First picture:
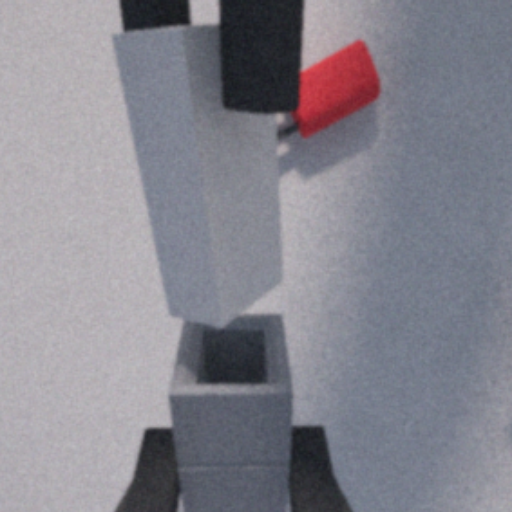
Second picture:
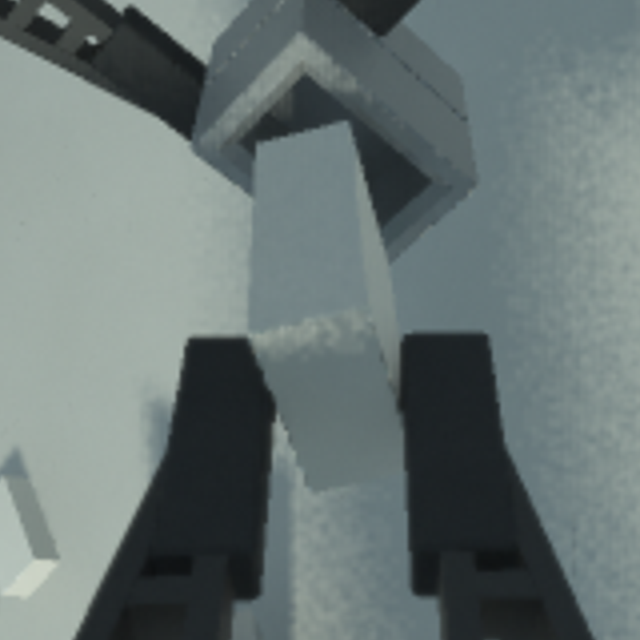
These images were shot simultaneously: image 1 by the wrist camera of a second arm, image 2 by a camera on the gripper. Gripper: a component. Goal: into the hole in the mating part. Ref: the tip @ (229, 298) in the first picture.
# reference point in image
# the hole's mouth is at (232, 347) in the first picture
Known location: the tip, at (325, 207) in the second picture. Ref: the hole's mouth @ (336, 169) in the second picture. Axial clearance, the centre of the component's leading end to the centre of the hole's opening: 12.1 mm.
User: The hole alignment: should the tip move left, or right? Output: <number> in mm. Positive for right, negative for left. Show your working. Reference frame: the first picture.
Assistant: Tip at (229, 298), hole at (232, 347)
Gap along the axis ≈ 12.1 mm
Pushed straight in, it lands at (231, 352)
Its miss has a component of 1.6 px left
Scale that way ≈ 4.71 px/mm
Offset = 1.6 / 4.71 = 0.3 mm
Answer: 0.3
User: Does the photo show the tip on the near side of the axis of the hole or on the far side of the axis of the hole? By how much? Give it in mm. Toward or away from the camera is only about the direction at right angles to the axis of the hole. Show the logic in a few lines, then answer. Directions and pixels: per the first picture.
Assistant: The first picture: tip at (229, 298), hole at (232, 347)
The second picture: tip at (325, 207), hole at (336, 169)
Let g be the gap along the axis, d the offset away from the first picture's camera, and s the offset to the right in the first picture
s ≈ -0.3 mm
In the first picture it looks 9.6 mm out along the axis: 0.87 g + 0.49 d = 9.6
In the second picture it looks -1.4 mm across the axis (right is positive): 0.78 d - 0.63 s = -1.4
Solving: g = 12.2 mm, d = -2.0 mm
Answer: 2.0 mm to the near side
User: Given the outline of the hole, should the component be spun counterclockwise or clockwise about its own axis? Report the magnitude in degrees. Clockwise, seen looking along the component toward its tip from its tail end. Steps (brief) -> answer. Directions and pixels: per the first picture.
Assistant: Across its tip, its midline runs from (204, 293) to (255, 303)
Matched to the hole, that would run from (198, 301) to (259, 296)
So it's rolled about 33° clockwise
Answer: 33 degrees counterclockwise
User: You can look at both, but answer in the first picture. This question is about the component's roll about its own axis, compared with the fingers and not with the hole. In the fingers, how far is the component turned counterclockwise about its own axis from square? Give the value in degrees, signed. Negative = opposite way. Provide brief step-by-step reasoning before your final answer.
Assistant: Across its tip, its midline runs from (204, 293) to (255, 303)
Square in the fingers, that would run from (209, 291) to (250, 306)
So it's rolled about 13° counterclockwise
Answer: 13
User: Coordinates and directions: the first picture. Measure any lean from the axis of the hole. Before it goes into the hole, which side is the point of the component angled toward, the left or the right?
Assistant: It's angled toward the right.
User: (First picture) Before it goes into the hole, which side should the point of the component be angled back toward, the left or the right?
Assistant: It should be angled back toward the left.
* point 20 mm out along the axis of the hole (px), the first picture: (229, 254)
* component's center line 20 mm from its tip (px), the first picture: (215, 187)
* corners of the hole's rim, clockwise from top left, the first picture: (202, 322), (264, 321), (268, 378), (194, 379)
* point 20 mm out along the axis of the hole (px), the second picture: (334, 251)
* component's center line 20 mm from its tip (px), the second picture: (330, 291)
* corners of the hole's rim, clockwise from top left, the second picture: (304, 78), (434, 188), (365, 250), (235, 150)
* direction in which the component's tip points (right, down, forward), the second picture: [-0.08, -0.60, 0.79]
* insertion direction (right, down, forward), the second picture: [-0.02, -0.65, 0.76]
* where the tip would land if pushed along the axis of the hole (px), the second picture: (326, 159)
